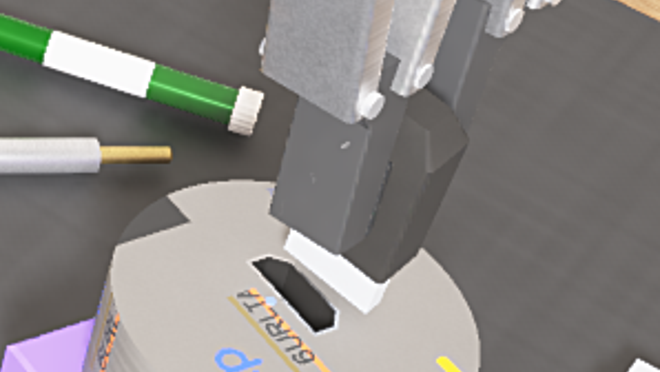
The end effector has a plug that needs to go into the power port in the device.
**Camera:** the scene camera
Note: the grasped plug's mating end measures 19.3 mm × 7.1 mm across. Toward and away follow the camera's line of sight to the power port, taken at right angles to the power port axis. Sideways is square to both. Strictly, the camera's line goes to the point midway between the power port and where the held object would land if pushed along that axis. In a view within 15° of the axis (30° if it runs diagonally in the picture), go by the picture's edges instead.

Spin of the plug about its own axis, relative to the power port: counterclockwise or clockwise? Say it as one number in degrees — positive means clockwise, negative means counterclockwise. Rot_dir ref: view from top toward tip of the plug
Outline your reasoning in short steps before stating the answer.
Across its tip, its midline runs from (295, 239) to (376, 304)
Matched to the power port, that would run from (305, 233) to (366, 310)
So it's rolled about 16° counterclockwise
So: -16
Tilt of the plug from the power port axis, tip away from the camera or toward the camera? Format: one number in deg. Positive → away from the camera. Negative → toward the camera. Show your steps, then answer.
Tip at (335, 271)
50 mm back along its center line: (406, 104)
If it were straight, that would be at (405, 72)
The difference has a component of 27.1 px toward the camera
At about 3.41 px/mm, that's 27.1 / 3.41 = 7.9 mm
Its top leans asin(7.9 / 50) = 9° that way, so its tip points away from the camera
So: 9
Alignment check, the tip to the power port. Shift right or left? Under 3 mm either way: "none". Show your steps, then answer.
Tip at (335, 271), power port at (297, 292)
Gap along the axis ≈ 2.5 mm
Pushed straight in, it lands at (332, 281)
Its miss has a component of 29.2 px right
Scale that way ≈ 5.53 px/mm
Offset = 29.2 / 5.53 = 5.3 mm
So: left
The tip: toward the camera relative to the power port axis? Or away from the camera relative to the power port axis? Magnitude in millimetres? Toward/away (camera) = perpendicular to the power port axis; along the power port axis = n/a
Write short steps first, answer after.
Tip at (335, 271), power port at (297, 292)
Gap along the axis ≈ 2.5 mm
Pushed straight in, it lands at (332, 281)
Its miss has a component of 22.3 px away from the camera
Scale that way ≈ 3.52 px/mm
Offset = 22.3 / 3.52 = 6.3 mm
So: away, 6.3 mm
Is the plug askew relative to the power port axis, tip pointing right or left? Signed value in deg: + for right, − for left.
-2
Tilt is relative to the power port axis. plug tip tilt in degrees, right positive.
-2
